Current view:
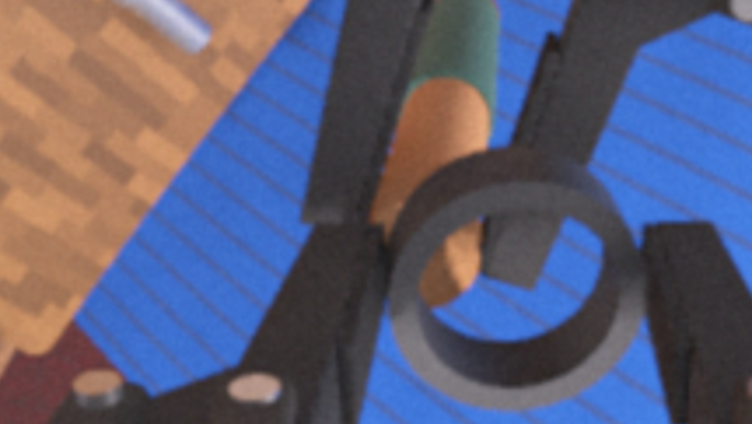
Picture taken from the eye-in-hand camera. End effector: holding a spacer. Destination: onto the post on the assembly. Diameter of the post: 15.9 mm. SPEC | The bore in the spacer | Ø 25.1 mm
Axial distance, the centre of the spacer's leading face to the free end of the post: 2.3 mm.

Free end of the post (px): [419, 256]
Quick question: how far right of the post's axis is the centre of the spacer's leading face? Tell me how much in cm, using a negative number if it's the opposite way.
1.17
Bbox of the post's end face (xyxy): [361, 201, 478, 310]
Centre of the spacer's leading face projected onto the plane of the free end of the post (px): [508, 251]
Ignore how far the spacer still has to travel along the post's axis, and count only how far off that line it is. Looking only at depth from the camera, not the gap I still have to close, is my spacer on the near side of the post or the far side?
It's on the near side.
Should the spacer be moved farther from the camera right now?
Yes
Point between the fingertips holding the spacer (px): [513, 258]
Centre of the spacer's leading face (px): [507, 258]
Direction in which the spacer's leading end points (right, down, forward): [-0.12, -0.38, 0.92]
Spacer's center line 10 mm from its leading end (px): [517, 294]
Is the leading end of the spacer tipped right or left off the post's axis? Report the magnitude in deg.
7 degrees left
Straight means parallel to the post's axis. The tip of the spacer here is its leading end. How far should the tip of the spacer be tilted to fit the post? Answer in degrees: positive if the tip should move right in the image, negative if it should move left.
+7°
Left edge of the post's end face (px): [360, 250]
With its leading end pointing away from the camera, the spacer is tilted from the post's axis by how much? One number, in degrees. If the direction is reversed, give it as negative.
-3
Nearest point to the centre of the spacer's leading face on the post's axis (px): [418, 263]
